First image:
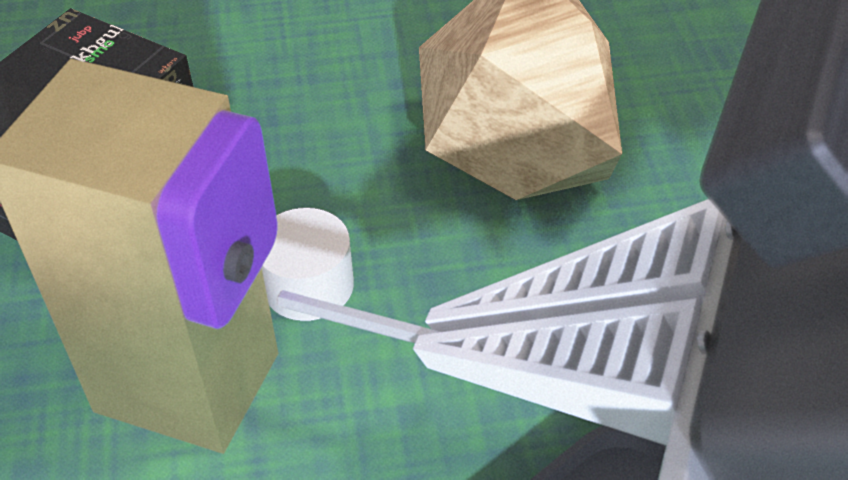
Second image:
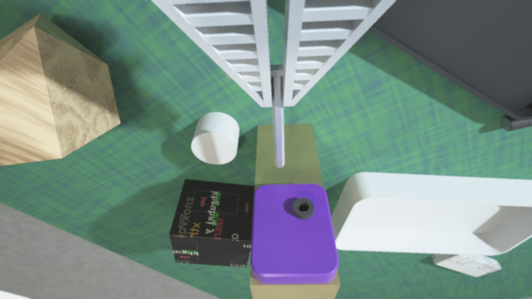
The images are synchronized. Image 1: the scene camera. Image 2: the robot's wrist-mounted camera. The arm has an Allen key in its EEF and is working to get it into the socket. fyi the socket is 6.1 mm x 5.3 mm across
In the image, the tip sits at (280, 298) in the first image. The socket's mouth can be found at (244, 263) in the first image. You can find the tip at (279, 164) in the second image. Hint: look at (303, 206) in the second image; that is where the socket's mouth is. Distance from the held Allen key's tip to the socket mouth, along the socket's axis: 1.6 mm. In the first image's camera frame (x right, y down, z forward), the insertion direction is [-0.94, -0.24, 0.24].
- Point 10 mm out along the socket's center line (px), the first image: (280, 273)
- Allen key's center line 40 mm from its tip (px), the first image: (414, 334)
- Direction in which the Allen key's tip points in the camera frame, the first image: [-0.94, -0.23, 0.23]
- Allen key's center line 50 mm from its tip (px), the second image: (277, 86)
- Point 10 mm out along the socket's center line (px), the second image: (304, 194)
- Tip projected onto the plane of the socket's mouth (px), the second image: (279, 166)
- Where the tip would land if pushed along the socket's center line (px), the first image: (274, 296)

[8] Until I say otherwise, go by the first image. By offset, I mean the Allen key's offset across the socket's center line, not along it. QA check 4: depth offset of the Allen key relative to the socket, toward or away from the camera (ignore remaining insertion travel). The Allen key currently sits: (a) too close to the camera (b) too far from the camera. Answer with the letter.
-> b

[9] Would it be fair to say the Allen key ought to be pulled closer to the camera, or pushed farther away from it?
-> pulled

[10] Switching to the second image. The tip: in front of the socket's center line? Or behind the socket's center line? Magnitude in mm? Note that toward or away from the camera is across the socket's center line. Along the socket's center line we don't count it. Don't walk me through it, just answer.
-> Behind, 25.3 mm

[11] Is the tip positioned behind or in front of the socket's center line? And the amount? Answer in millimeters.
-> Behind, 25.3 mm

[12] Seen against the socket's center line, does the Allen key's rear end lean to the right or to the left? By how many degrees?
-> Left, 1°

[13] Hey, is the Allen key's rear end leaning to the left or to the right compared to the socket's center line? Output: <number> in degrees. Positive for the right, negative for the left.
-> -1
